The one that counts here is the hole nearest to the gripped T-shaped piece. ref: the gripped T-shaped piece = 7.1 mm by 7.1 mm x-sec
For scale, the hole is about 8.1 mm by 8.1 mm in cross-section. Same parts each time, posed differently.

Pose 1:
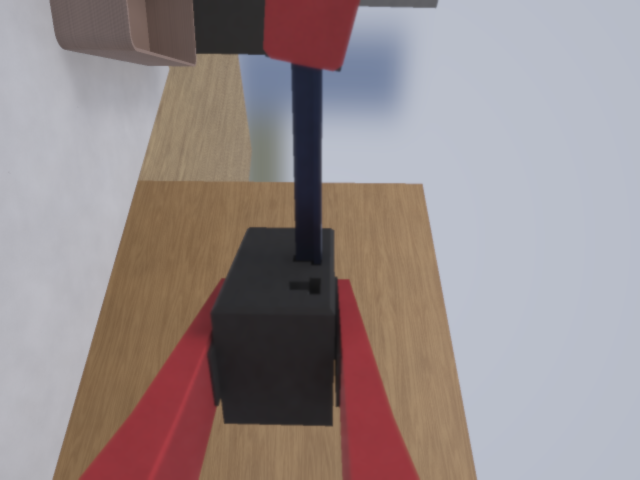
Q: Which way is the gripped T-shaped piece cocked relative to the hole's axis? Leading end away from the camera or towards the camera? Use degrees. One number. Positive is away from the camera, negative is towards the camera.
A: 0
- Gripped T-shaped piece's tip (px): (308, 258)
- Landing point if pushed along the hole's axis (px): (308, 258)
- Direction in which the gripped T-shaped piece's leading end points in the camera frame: [0.00, 0.90, 0.43]
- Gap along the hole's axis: 0.2 mm

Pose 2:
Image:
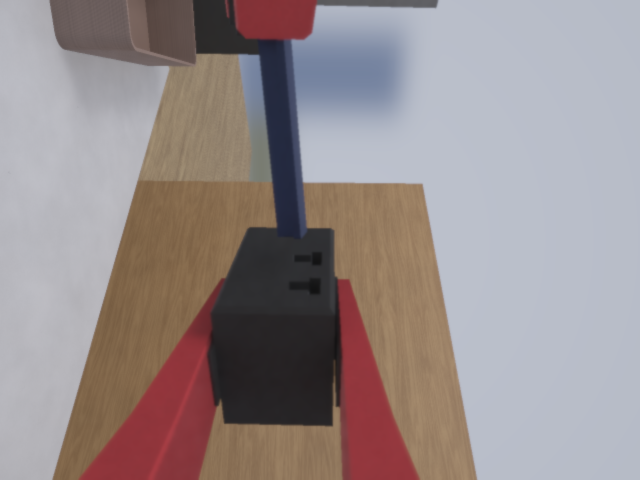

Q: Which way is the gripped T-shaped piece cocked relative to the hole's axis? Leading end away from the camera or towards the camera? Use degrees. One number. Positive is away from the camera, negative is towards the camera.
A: -9
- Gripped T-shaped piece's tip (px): (291, 235)
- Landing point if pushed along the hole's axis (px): (292, 257)
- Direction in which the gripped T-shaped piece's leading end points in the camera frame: [0.07, 0.96, 0.28]
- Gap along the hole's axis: 6.9 mm

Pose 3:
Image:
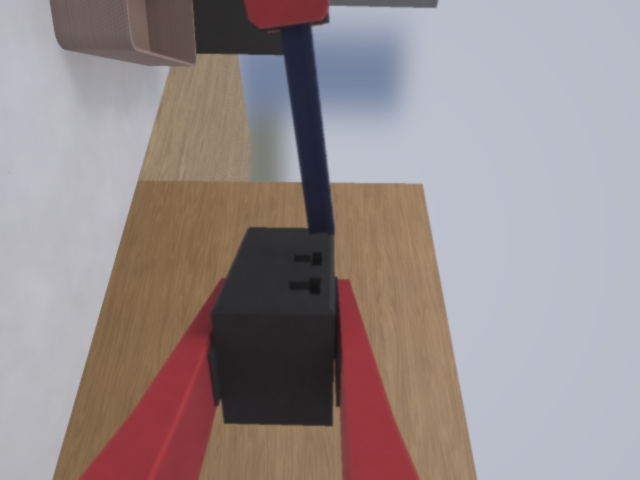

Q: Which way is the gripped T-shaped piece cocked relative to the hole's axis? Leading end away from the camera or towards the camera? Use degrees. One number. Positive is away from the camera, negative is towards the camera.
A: -4
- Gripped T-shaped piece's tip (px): (322, 231)
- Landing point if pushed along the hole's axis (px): (321, 258)
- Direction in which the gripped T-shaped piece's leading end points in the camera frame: [0.12, 0.92, 0.36]
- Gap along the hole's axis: 8.4 mm

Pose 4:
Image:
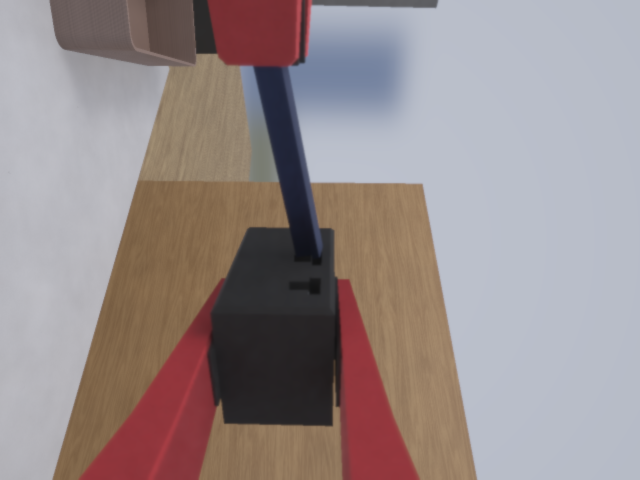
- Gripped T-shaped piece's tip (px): (309, 253)
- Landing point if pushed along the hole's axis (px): (309, 255)
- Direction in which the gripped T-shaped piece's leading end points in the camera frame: [0.17, 0.89, 0.42]
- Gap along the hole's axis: 0.8 mm

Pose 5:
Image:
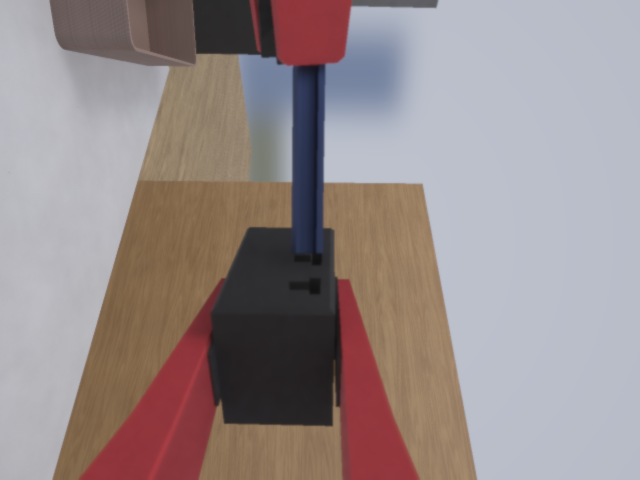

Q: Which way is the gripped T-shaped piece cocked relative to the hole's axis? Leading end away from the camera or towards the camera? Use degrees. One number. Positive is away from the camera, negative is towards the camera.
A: -21
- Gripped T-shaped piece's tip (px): (305, 252)
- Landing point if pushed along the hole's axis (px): (305, 261)
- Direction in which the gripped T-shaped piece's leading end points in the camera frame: [-0.01, 1.00, 0.07]
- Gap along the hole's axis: 2.9 mm
